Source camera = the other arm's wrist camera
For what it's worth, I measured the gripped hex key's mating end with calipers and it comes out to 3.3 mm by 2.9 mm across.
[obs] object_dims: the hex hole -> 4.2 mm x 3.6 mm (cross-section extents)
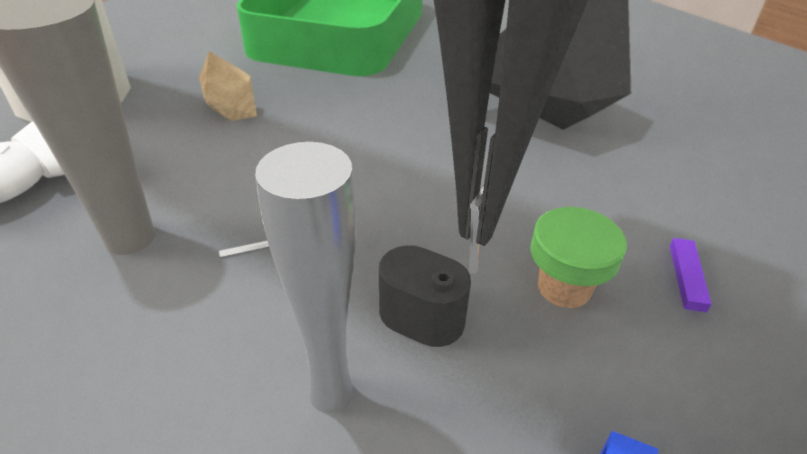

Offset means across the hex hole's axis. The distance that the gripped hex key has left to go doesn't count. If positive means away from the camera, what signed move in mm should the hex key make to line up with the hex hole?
-3 mm

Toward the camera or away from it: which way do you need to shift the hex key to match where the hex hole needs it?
Toward

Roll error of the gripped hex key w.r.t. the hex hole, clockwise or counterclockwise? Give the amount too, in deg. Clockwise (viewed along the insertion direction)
Unclear from this view: somewhere between 19° clockwise and 17° counterclockwise. A closer look or another angle would help.

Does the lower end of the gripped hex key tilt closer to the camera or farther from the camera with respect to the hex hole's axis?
farther

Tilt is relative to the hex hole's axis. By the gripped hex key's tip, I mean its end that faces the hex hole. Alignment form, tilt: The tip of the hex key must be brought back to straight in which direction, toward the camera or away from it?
The tip must be brought back 6° toward the camera.

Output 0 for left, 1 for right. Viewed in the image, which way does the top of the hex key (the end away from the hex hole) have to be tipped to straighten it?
1
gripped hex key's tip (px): (473, 270)
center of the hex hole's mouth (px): (443, 276)
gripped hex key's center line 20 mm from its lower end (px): (475, 234)
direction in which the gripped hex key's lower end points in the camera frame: [0.06, 0.68, 0.73]
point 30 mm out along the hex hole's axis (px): (449, 215)
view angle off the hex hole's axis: 43°
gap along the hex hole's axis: 2 mm
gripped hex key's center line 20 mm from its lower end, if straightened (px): (479, 230)
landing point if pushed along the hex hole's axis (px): (473, 274)
